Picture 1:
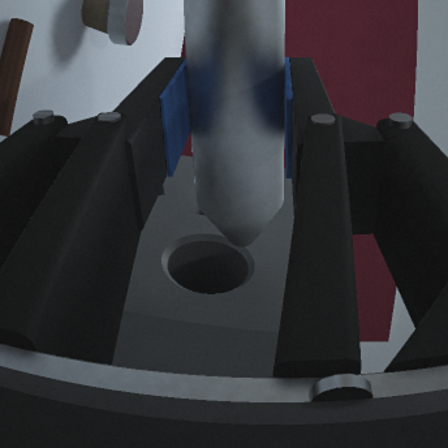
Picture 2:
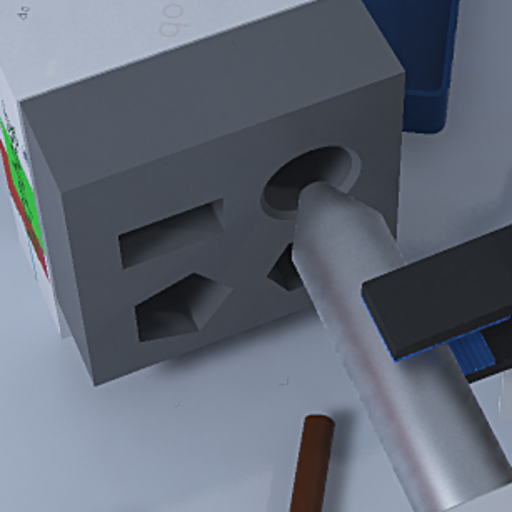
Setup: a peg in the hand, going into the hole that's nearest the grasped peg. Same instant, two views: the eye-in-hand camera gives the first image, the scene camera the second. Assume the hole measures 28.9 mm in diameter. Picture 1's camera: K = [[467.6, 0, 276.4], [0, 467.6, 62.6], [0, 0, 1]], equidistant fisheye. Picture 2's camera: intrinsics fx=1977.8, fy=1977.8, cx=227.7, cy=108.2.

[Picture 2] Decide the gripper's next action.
Tilt the peg's tail end 2.2 deg right and 7.1 deg towards the camera, pivoting on its tip. Shift the peg 1.14 cm away from the camera. Then guide it straight in.
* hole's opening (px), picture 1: (208, 261)
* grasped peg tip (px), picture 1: (242, 239)
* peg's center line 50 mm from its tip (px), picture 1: (236, 106)
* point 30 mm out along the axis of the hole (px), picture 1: (213, 192)
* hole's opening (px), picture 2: (311, 183)
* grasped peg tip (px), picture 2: (313, 189)
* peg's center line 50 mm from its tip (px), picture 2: (385, 335)
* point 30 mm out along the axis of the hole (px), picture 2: (353, 260)
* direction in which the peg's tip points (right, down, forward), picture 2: [-0.38, -0.79, 0.48]
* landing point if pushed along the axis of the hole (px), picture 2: (299, 165)
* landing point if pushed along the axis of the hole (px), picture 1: (239, 259)
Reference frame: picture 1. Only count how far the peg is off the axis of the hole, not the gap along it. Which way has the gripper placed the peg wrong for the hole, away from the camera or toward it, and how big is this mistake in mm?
Away from the camera, 3.1 mm.
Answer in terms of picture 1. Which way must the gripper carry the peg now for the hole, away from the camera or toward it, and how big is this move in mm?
Toward the camera, 3.1 mm.
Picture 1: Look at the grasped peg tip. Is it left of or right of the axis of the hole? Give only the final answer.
right
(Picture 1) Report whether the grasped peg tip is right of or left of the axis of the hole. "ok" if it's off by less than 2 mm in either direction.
right
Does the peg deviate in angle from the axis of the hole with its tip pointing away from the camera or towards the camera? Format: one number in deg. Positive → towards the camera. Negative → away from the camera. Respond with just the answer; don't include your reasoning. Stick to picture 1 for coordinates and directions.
+0.4
